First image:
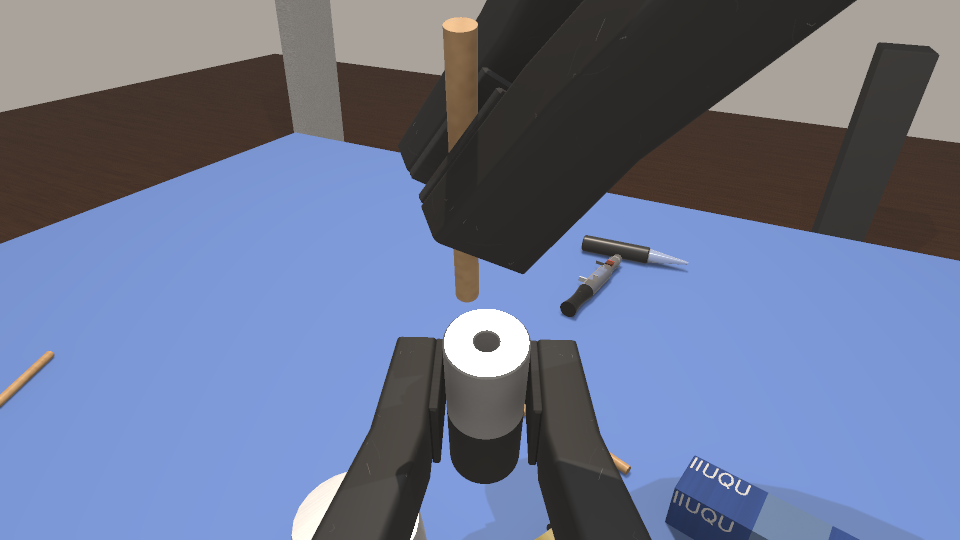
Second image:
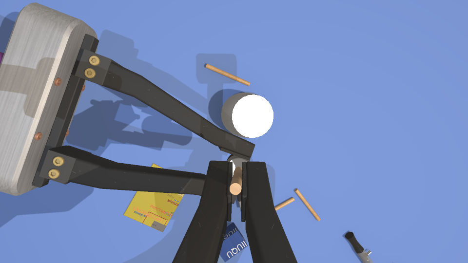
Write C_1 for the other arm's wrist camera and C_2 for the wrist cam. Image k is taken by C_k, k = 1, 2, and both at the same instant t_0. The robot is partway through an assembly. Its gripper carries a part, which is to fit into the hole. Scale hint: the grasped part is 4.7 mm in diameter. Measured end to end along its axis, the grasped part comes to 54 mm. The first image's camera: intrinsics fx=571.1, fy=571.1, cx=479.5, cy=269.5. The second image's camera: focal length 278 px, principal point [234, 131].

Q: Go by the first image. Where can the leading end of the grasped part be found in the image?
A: [467, 293]
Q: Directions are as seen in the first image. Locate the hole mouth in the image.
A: [486, 341]
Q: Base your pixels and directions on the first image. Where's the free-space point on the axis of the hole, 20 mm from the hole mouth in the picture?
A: [487, 279]
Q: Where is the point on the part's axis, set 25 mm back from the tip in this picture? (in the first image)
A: [464, 196]
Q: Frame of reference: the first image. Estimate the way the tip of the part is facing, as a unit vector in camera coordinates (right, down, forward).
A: [0.00, 0.69, 0.73]
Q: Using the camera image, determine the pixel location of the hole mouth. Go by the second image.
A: [238, 173]
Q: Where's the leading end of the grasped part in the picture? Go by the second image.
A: [238, 170]
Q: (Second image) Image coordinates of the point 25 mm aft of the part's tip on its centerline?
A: [237, 177]
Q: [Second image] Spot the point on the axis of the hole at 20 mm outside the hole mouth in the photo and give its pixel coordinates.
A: [238, 178]
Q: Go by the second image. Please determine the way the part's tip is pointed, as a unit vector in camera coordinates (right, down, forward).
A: [0.04, 0.01, 1.00]
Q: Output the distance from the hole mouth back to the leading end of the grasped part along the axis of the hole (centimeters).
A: 1.7
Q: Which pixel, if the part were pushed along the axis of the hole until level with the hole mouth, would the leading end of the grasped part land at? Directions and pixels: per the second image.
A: [238, 166]
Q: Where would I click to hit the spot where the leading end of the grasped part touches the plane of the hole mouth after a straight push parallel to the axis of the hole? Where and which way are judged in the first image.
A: [468, 345]
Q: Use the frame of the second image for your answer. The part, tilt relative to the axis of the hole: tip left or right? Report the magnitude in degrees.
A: 1° right
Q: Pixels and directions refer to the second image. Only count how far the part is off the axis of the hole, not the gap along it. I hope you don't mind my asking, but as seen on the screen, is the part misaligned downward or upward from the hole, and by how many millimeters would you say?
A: Upward, 4 mm
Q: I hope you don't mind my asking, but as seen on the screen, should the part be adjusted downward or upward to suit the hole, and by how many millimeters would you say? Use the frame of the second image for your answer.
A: Downward, 4 mm
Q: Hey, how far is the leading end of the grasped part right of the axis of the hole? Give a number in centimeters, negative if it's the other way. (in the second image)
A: 0.0
